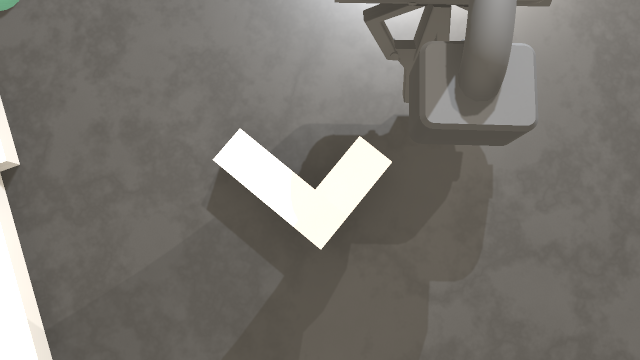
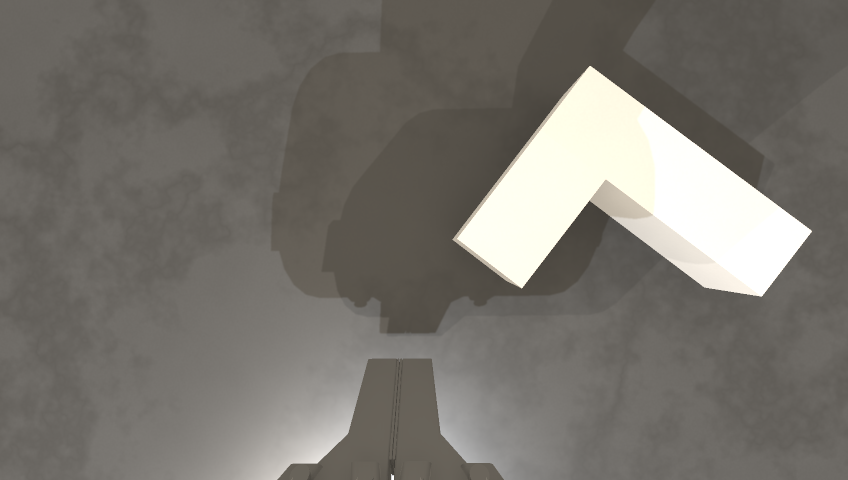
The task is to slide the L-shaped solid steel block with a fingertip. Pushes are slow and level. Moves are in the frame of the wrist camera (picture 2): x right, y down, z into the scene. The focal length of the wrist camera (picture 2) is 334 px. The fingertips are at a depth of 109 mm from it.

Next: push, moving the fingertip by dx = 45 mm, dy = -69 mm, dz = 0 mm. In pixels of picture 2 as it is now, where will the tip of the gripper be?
(539, 157)

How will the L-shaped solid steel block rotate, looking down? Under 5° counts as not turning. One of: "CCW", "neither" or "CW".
CW
